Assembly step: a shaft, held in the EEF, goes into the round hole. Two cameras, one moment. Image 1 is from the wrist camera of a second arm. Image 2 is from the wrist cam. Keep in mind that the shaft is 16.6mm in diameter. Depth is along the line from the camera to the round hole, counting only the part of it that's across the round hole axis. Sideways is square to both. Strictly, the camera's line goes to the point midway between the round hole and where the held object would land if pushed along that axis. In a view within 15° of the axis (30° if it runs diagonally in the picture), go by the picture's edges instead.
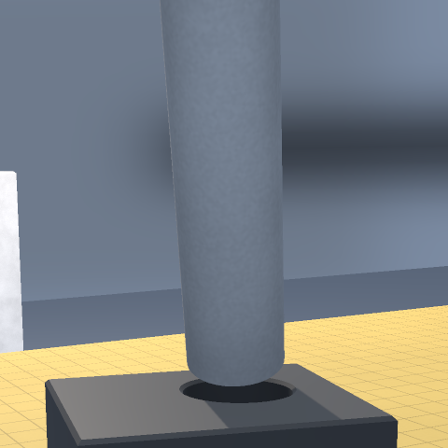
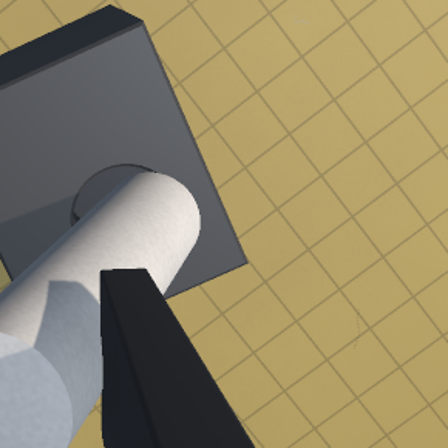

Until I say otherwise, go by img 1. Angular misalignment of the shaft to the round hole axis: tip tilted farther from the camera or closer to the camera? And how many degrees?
farther, 21.3°
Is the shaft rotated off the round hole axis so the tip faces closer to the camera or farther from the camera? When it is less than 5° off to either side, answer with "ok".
farther
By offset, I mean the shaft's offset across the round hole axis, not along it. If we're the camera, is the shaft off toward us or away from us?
away from us
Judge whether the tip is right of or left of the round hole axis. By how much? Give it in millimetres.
left, 0.4 mm
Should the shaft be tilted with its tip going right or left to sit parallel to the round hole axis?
left
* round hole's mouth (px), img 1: (237, 388)
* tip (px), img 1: (235, 358)
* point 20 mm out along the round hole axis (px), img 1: (237, 269)
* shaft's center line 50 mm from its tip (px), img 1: (222, 68)
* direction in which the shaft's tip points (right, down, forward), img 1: [0.09, 0.85, 0.52]
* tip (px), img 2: (152, 219)
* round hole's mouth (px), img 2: (125, 217)
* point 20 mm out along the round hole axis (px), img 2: (141, 252)
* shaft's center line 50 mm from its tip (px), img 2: (63, 325)
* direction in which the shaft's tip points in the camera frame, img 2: [0.35, -0.18, 0.92]
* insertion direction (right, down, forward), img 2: [-0.02, -0.18, 0.98]
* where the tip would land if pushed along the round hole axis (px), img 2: (148, 212)
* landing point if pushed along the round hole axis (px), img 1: (235, 382)
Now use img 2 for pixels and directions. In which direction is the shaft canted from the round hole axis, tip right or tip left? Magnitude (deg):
right, 19.1°
